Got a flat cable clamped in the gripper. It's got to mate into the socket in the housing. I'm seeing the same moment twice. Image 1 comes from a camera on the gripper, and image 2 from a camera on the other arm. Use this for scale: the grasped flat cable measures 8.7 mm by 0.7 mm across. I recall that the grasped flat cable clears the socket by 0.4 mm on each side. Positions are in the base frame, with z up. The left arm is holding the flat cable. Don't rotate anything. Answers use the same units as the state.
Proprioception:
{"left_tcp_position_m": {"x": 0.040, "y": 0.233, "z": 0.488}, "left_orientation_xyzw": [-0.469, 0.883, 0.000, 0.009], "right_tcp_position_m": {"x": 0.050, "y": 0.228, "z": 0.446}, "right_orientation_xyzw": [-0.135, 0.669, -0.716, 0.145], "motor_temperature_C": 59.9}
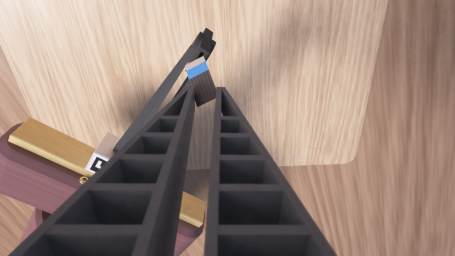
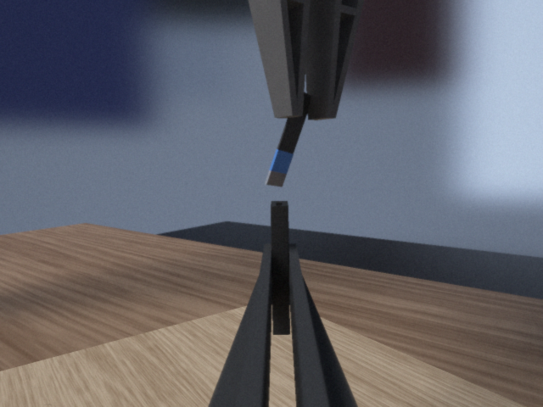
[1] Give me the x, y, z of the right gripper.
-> {"x": 0.050, "y": 0.228, "z": 0.446}
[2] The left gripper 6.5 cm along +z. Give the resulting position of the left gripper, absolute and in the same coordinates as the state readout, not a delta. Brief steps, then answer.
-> Now at {"x": 0.040, "y": 0.233, "z": 0.488}
Move by {"x": 0.000, "y": 0.000, "z": 0.065}
x: 0.040 + 0.000 = 0.040
y: 0.233 + 0.000 = 0.233
z: 0.488 + 0.065 = 0.553
Answer: {"x": 0.040, "y": 0.233, "z": 0.553}
